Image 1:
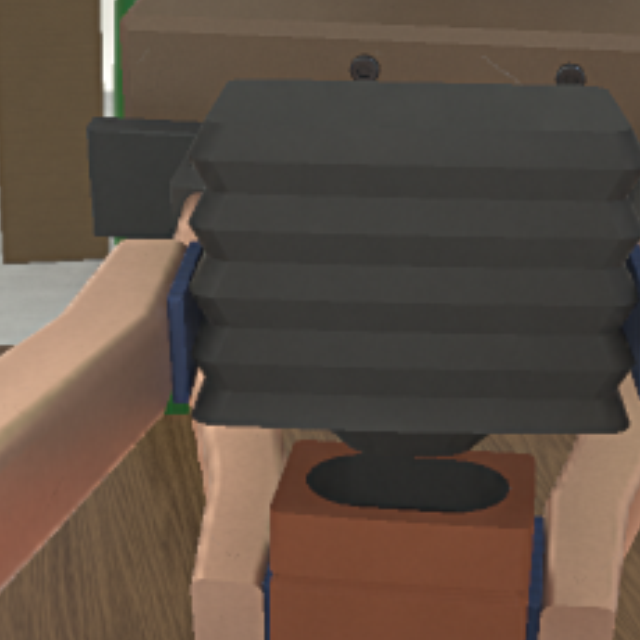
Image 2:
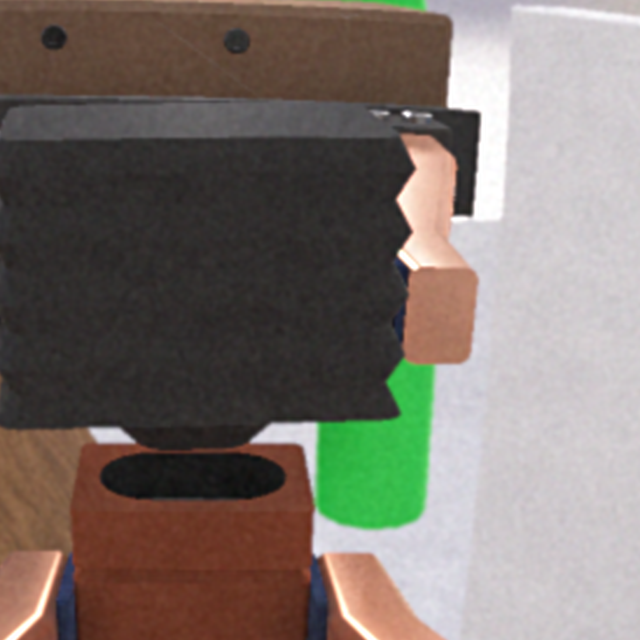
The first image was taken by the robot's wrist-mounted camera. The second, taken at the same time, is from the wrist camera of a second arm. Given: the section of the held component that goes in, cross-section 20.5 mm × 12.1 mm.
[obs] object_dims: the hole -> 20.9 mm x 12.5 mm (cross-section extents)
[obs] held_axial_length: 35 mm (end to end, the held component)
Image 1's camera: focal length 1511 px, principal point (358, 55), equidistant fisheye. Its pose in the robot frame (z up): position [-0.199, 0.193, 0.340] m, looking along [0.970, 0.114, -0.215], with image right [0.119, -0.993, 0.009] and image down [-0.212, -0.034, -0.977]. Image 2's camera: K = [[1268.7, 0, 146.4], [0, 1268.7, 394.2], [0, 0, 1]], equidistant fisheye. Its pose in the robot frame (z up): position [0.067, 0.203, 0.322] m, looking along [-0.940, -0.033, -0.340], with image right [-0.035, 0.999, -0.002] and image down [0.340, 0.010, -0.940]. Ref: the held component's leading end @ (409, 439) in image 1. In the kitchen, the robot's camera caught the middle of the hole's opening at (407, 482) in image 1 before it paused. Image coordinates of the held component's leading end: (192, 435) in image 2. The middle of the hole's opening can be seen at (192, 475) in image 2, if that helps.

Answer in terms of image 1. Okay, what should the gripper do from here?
Turn the held component 5° clockwise, as seen from its back end. Then push it straight in.
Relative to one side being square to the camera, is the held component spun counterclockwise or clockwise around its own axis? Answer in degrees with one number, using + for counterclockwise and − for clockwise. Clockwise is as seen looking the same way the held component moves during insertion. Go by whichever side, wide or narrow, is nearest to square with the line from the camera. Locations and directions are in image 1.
1
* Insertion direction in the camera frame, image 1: [-0.02, 0.98, 0.18]
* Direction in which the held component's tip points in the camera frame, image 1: [-0.02, 0.98, 0.18]
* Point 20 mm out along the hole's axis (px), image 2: (193, 303)
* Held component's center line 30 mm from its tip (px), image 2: (195, 164)
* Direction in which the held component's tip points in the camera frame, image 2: [0.00, 0.93, 0.38]
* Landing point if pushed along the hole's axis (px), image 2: (192, 475)
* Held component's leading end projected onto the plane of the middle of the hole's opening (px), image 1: (407, 482)
